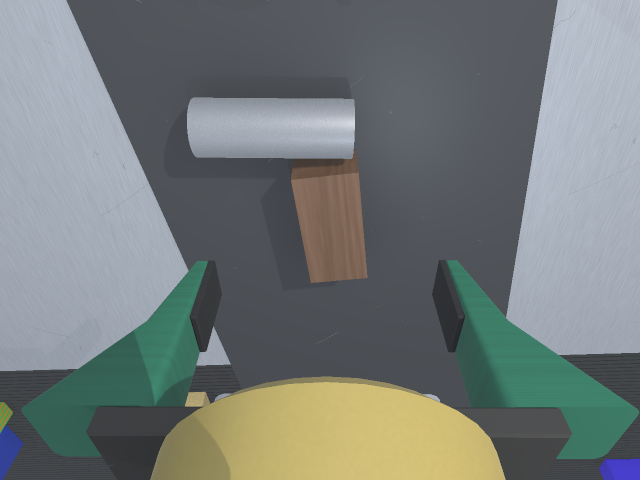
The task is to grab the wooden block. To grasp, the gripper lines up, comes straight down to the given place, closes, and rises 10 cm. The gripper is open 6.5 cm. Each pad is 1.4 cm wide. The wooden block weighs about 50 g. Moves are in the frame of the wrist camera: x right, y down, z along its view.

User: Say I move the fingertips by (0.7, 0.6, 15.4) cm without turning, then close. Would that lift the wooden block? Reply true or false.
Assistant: true

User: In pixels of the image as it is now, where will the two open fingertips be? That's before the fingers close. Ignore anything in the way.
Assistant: (284, 265) and (383, 265)

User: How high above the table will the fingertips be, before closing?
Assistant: 2.4 cm

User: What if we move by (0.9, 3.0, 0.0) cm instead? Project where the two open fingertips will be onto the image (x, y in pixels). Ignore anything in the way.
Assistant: (249, 377) and (466, 377)

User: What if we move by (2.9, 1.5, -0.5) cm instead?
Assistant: (316, 328) and (541, 328)

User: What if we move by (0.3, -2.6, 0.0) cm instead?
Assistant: (227, 192) and (444, 191)

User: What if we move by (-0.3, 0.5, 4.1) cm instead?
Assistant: (235, 282) and (399, 281)
